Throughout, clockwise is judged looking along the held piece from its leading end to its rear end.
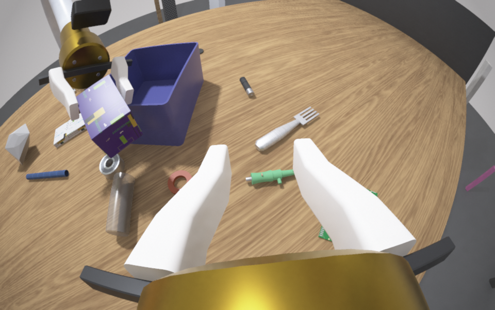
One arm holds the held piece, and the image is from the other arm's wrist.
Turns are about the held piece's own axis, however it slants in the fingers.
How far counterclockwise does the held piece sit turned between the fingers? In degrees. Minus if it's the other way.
27
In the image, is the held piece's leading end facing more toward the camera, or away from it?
Toward
